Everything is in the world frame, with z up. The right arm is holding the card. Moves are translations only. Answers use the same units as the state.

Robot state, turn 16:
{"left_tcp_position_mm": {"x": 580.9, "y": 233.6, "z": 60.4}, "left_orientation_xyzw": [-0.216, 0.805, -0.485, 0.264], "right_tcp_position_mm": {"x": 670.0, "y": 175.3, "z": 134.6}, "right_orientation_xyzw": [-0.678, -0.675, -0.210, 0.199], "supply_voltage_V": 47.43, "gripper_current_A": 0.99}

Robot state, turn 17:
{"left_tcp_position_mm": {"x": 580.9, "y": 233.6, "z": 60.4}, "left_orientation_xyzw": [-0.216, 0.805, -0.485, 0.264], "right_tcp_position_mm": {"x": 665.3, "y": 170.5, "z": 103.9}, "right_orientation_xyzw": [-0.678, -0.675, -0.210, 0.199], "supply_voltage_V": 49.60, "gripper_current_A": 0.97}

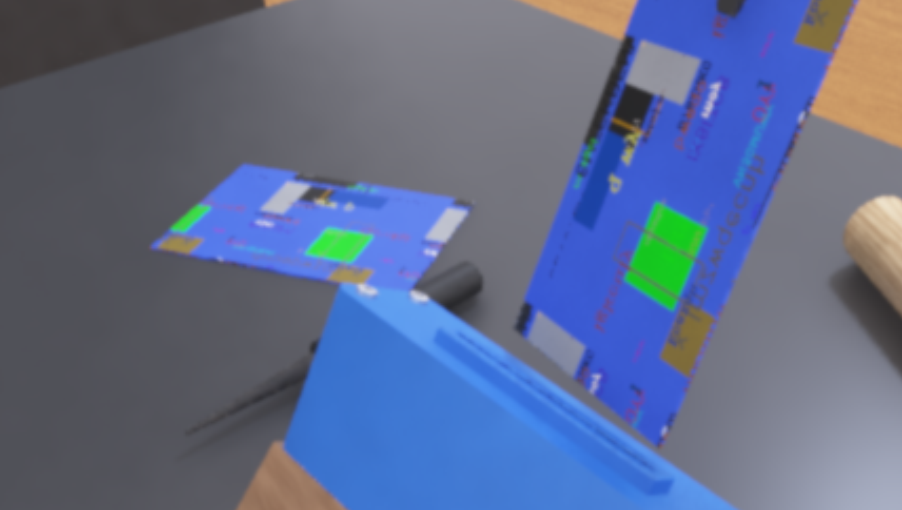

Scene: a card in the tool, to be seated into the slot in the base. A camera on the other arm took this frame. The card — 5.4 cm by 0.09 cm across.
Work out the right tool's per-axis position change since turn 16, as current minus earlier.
{"x": -4.7, "y": -4.8, "z": -30.7}
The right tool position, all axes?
{"x": 665.3, "y": 170.5, "z": 103.9}
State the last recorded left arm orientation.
[-0.216, 0.805, -0.485, 0.264]
